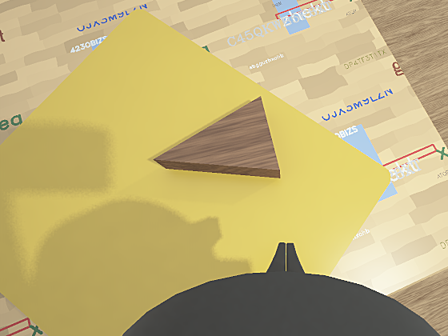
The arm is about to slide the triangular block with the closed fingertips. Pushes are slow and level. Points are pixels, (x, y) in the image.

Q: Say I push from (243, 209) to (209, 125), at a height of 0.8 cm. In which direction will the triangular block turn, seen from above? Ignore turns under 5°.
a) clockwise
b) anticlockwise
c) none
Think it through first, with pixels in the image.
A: In the image, it goes mostly up.
The center of mass is at (234, 146).
The push's line passes left of the center of mass.
Pushing up, left of the center of mass, turns it clockwise.
Answer: a
